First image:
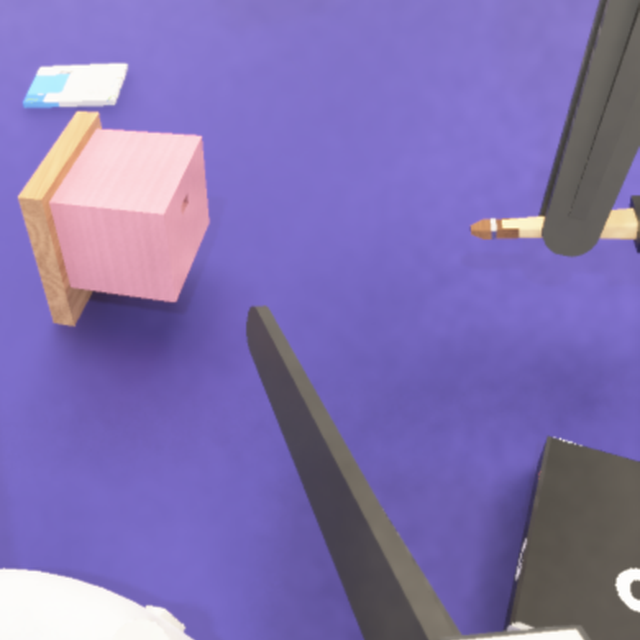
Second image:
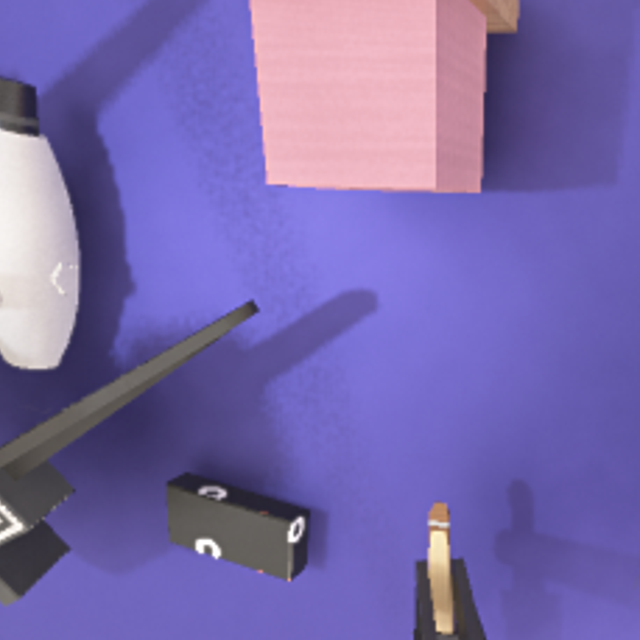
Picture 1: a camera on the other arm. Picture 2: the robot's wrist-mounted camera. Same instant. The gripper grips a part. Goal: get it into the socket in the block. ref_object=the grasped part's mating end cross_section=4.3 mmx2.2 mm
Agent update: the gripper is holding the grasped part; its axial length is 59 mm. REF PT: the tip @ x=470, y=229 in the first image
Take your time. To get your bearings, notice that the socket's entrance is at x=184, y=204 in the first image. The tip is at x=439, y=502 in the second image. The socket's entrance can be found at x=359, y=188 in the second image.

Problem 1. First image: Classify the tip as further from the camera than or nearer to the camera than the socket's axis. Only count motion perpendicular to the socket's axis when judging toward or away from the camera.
Further

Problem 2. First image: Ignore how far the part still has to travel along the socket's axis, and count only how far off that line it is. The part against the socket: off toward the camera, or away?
away

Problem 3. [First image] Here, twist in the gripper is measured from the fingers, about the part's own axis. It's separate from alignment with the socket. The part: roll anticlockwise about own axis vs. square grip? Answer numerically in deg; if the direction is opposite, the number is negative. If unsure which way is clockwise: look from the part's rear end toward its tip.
+18.3

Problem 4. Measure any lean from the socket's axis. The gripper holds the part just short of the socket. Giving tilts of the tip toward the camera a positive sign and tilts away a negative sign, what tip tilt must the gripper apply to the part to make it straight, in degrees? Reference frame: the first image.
+1.8°

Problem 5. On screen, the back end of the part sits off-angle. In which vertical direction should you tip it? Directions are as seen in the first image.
Down

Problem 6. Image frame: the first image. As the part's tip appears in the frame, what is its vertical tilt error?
Tip tilted down

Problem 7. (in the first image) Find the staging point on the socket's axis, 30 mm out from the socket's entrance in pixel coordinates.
x=324, y=218

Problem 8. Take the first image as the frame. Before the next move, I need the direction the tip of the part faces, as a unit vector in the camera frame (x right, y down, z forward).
[-0.92, 0.01, 0.39]

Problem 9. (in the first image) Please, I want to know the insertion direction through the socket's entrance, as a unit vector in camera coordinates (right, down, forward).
[-0.93, -0.13, 0.34]

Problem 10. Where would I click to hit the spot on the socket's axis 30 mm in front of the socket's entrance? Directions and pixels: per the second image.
x=367, y=370

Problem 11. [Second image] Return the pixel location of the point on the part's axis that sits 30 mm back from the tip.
x=440, y=630

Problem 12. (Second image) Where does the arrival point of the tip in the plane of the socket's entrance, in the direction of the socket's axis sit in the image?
x=442, y=191

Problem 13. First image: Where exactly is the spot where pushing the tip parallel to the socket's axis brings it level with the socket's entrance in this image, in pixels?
x=201, y=203
